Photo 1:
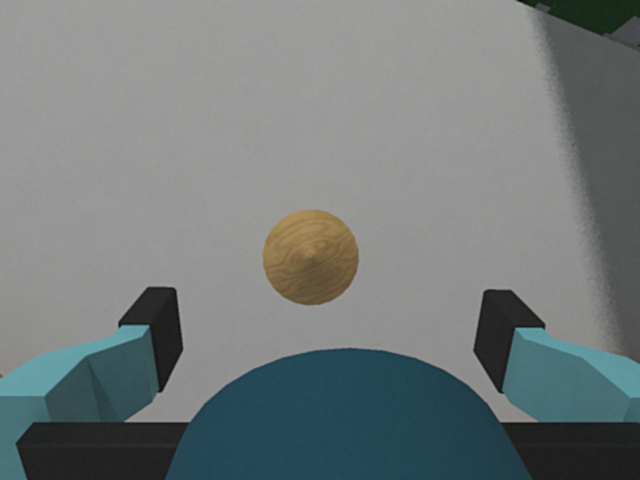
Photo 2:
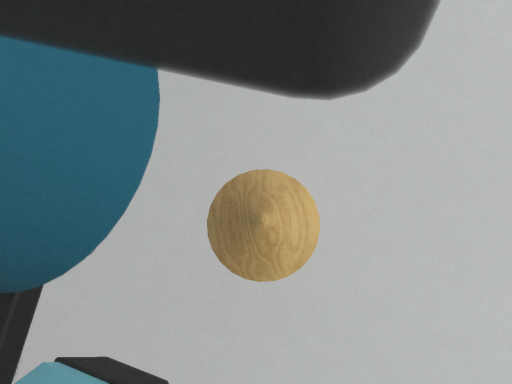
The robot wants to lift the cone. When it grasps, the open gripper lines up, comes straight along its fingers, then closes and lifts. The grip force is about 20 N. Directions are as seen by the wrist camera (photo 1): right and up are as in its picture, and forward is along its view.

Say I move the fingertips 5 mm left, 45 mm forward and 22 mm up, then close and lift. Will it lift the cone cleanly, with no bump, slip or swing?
No

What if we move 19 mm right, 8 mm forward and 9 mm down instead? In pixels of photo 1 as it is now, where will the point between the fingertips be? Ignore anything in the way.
(386, 342)

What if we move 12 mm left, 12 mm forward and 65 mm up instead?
(294, 124)

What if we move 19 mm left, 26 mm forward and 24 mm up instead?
(279, 242)

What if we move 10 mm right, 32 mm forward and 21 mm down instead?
(353, 356)

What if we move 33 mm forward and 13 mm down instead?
(328, 337)

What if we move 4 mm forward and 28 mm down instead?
(329, 403)
